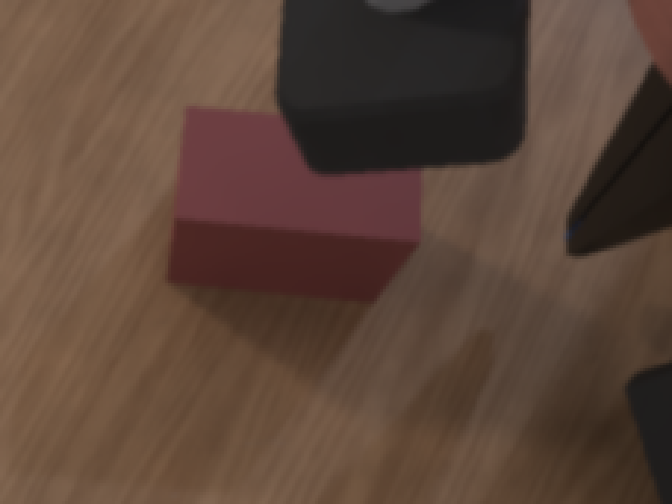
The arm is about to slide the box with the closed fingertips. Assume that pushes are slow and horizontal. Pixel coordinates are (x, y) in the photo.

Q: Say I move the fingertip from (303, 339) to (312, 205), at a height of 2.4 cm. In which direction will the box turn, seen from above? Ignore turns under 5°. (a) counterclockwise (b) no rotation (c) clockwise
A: a
